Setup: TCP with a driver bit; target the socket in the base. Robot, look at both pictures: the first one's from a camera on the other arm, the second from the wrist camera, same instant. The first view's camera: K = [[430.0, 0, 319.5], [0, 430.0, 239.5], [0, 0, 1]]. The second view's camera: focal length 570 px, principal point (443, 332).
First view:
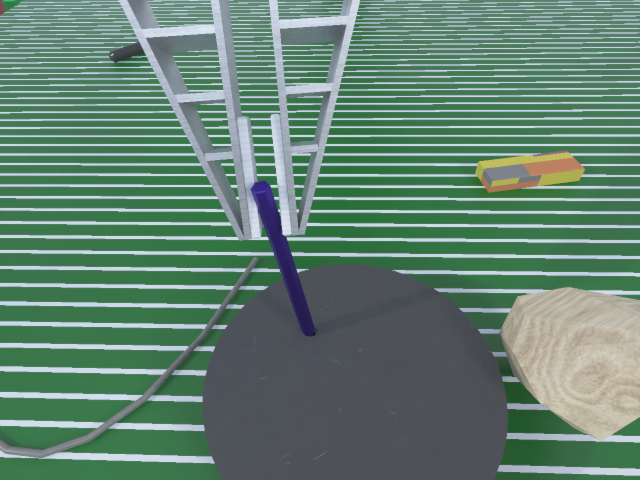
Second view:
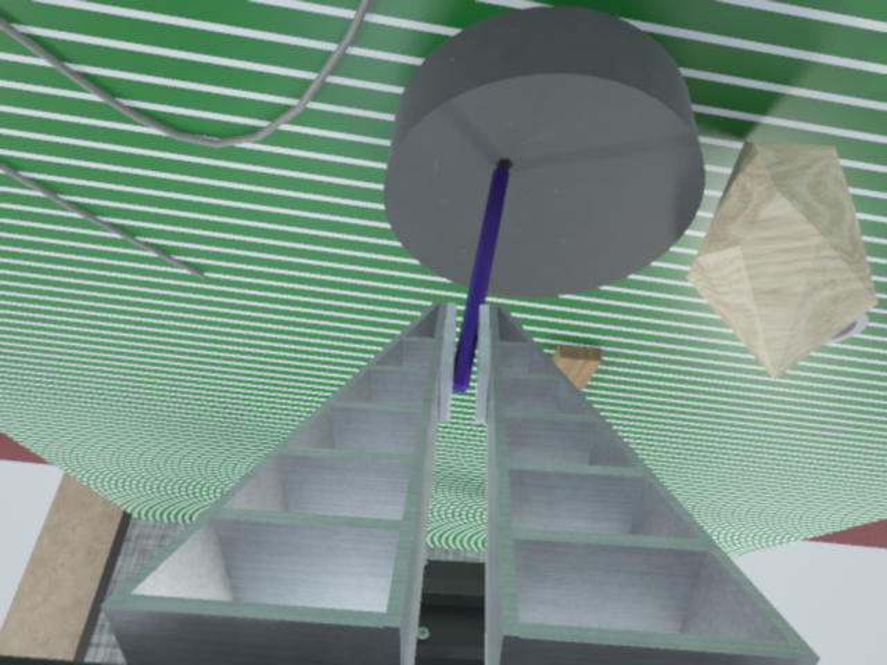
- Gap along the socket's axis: 1.8 mm
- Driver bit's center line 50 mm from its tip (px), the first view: (277, 237)

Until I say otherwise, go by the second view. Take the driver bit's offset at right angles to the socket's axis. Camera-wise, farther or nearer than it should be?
Farther
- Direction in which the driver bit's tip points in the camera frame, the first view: [0.15, 0.65, 0.74]
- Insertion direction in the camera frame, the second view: [0.07, -0.86, 0.50]
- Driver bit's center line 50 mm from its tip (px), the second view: (471, 320)
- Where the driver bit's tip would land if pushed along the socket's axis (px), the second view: (501, 167)
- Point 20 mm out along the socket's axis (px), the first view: (308, 297)
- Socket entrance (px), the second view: (504, 164)
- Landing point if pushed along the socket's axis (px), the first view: (308, 333)
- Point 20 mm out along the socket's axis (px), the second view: (503, 217)
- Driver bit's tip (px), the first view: (308, 330)

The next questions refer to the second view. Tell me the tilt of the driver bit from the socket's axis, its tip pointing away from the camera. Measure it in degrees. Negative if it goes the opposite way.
-1

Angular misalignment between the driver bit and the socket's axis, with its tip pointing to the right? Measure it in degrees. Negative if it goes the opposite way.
7

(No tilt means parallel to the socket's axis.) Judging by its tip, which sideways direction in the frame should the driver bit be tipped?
Left
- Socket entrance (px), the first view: (310, 330)
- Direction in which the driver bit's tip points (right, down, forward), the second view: [0.19, -0.87, 0.46]
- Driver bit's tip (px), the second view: (501, 171)
